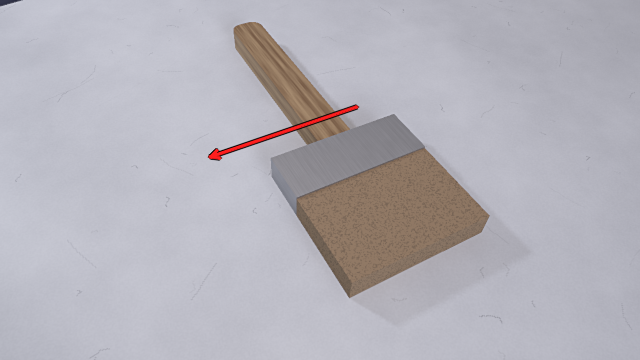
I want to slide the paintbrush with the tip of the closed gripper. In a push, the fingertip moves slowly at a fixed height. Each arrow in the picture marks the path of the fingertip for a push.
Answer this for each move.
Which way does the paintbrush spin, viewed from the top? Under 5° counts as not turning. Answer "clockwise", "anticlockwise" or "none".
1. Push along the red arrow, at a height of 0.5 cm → anticlockwise
